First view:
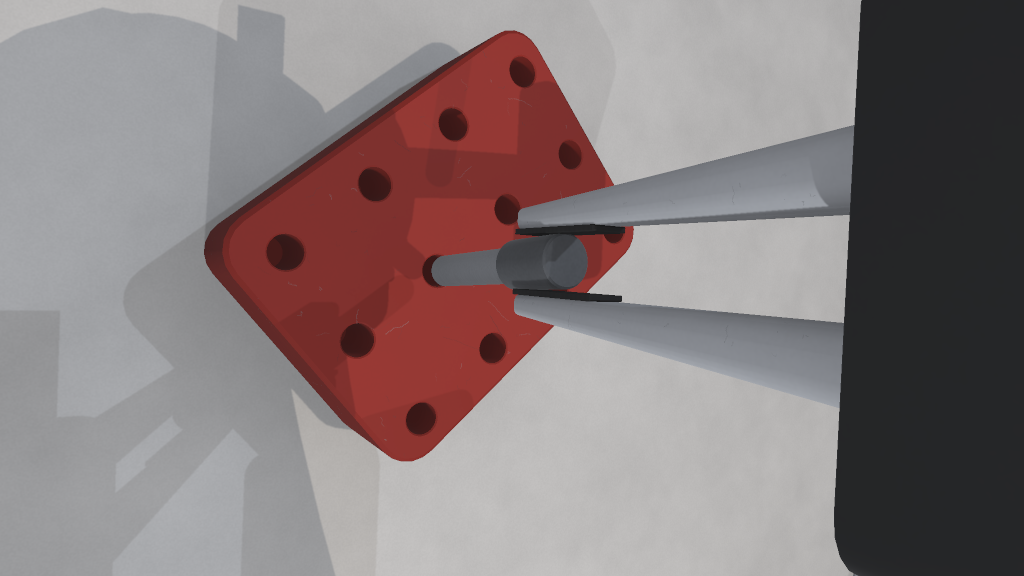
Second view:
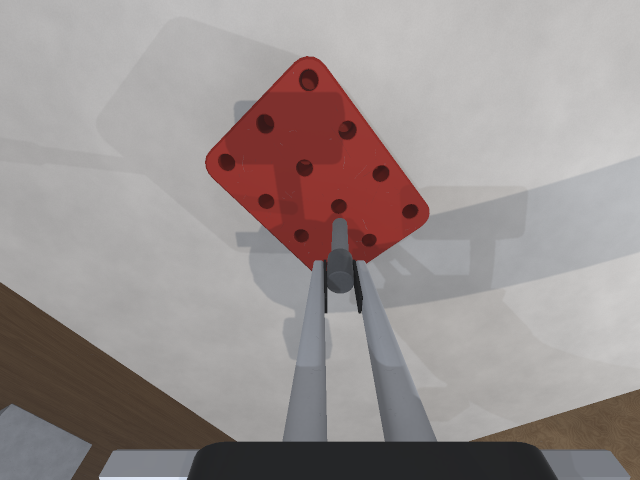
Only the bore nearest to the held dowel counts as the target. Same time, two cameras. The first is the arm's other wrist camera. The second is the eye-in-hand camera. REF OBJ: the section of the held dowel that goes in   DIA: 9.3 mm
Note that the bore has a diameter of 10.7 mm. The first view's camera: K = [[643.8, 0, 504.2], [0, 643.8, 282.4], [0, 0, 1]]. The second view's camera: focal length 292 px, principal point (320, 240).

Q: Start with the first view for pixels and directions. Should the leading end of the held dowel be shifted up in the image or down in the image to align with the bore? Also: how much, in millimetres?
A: down, 0.1 mm
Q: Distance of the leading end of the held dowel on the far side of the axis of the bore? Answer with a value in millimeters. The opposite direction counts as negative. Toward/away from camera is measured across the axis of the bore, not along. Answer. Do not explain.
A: -5.3
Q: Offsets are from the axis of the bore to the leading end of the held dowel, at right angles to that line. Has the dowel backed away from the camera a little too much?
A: No
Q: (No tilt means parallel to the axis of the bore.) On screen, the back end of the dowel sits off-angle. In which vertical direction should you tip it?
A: Down
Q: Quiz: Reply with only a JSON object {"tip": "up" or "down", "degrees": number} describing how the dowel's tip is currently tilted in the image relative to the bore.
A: {"tip": "down", "degrees": 3}
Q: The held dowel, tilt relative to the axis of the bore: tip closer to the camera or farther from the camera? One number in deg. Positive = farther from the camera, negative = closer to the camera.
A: 0
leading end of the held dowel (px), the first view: (445, 270)
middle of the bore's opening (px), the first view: (437, 270)
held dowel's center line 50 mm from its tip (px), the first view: (538, 263)
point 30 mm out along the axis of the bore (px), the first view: (482, 272)
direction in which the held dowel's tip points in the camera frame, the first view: [-0.52, 0.02, 0.85]
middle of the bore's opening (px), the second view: (338, 206)
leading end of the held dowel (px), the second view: (339, 224)
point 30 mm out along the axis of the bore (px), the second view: (341, 226)
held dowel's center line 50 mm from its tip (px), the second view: (340, 269)
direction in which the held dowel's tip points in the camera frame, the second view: [0.06, -0.48, 0.87]
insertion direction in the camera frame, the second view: [0.00, -0.49, 0.87]
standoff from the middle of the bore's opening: 16.6 mm
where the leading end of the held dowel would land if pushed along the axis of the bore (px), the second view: (338, 214)
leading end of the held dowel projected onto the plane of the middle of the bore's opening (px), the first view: (423, 269)
